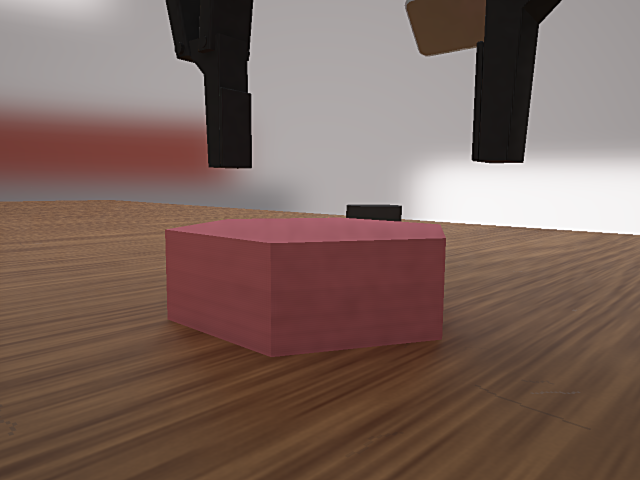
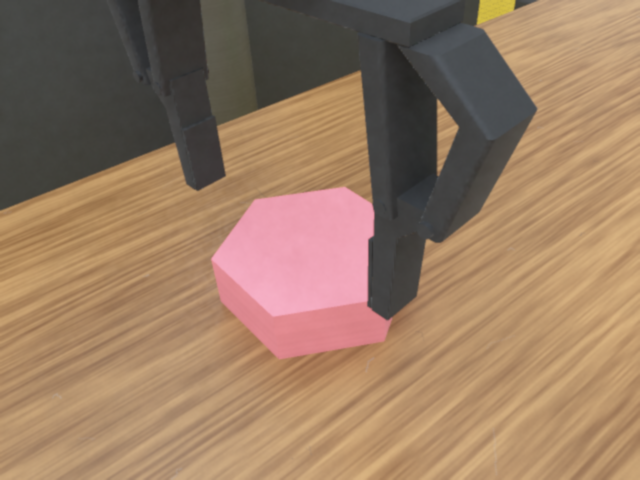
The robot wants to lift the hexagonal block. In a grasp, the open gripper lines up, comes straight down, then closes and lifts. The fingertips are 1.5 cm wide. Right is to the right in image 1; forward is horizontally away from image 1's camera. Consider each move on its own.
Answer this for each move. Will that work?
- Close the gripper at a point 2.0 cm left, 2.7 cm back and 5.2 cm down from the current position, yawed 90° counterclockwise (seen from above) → No
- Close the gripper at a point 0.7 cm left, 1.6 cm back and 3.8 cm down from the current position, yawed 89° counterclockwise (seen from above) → Yes
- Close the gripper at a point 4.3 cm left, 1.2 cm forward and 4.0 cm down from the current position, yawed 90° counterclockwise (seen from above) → No
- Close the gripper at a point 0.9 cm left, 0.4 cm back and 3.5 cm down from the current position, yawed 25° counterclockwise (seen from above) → Yes
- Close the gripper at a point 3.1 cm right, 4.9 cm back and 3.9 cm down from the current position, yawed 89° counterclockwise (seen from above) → No
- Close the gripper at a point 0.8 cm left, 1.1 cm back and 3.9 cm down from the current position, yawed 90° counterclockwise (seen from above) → Yes
